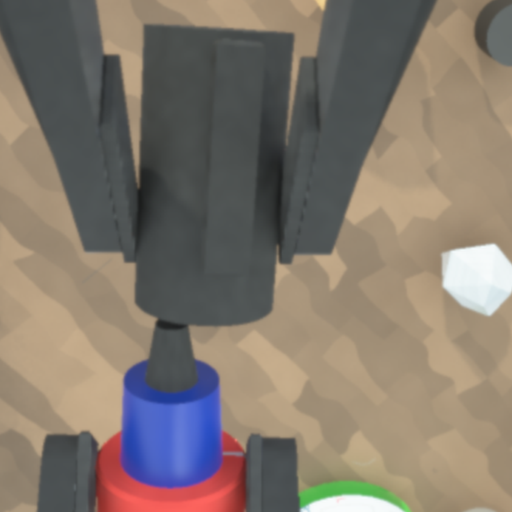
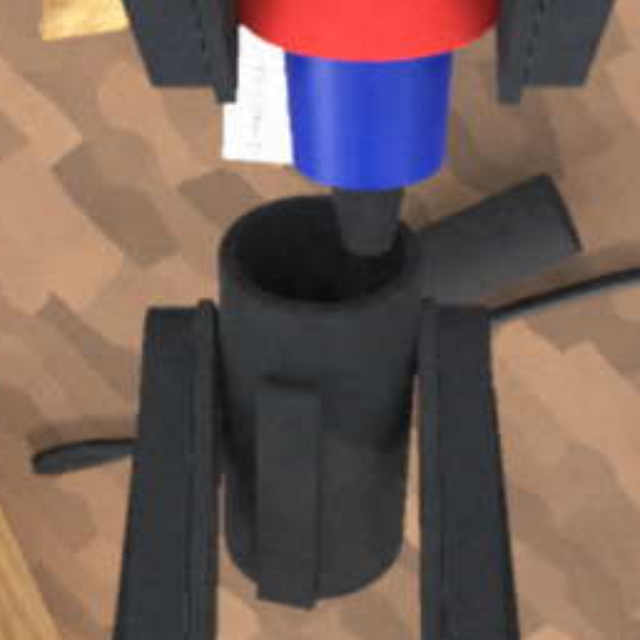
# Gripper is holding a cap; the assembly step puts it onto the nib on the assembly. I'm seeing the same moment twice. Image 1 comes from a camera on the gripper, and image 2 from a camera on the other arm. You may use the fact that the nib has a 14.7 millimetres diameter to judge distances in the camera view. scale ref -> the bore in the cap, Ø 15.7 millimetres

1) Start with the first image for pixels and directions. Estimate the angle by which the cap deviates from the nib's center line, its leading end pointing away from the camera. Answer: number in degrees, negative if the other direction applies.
-8
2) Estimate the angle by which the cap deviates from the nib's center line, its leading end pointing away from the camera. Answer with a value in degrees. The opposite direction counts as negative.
-8
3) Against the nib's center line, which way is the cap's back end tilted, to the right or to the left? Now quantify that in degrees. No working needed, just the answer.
right, 2 degrees
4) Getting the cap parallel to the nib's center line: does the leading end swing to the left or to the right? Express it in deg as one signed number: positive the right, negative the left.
2
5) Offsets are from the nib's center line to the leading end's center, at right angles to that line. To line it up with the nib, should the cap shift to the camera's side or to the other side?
the camera's side
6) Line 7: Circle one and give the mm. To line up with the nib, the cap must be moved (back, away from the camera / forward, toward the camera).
Forward, toward the camera, 2.1 mm
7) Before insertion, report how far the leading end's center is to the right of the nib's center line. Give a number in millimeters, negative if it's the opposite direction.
4.3
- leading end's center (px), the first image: (203, 304)
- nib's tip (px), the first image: (171, 323)
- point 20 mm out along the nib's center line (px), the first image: (171, 178)
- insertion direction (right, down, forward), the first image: [-0.02, 0.91, 0.42]
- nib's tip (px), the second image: (368, 243)
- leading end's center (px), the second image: (321, 249)
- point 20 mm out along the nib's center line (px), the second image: (368, 430)
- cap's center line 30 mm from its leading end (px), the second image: (314, 488)
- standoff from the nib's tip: 1.8 mm
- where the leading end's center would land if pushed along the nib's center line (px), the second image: (320, 232)
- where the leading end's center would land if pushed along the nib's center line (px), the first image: (203, 316)
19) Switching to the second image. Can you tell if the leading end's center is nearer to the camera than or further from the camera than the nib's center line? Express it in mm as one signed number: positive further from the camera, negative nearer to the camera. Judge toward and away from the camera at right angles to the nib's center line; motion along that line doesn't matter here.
2.2
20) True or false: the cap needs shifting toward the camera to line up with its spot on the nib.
True
